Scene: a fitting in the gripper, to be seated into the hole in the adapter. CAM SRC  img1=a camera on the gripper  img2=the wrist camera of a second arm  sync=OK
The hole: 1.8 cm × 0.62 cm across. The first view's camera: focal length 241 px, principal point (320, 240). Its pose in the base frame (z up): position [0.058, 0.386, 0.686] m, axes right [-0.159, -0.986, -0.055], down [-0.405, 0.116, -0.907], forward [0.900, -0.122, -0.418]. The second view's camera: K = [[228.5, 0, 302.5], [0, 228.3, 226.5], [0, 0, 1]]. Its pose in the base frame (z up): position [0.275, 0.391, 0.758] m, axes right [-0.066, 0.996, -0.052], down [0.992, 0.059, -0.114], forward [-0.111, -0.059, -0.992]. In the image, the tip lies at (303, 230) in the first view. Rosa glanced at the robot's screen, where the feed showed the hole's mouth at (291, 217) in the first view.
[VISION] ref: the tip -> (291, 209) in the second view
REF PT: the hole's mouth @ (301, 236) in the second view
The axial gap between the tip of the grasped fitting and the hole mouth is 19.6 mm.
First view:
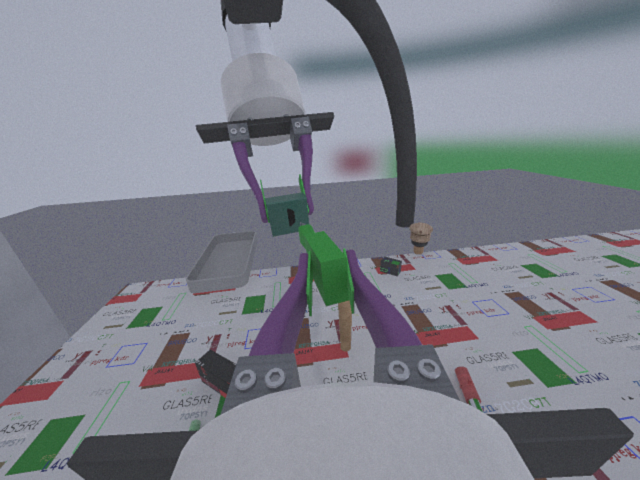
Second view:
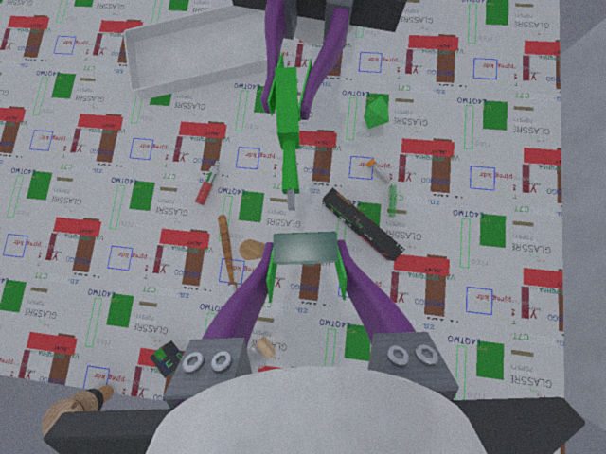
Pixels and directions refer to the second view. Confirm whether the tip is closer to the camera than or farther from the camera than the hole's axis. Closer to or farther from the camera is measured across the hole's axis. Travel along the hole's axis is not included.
Farther
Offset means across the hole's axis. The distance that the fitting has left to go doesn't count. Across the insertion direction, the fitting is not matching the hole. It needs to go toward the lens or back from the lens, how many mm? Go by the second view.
Toward the lens, 5.1 mm.
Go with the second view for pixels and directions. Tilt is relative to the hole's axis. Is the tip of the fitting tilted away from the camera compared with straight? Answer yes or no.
yes
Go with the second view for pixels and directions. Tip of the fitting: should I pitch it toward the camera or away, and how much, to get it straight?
Toward, 8°
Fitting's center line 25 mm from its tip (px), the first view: (309, 240)
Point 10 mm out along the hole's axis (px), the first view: (293, 221)
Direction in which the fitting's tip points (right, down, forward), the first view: [-0.25, -0.34, 0.91]
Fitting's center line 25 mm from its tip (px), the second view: (290, 172)
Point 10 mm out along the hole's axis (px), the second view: (301, 221)
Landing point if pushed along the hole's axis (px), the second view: (292, 238)
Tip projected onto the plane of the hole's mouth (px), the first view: (298, 220)
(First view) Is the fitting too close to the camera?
No.
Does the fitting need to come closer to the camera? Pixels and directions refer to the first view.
Yes.
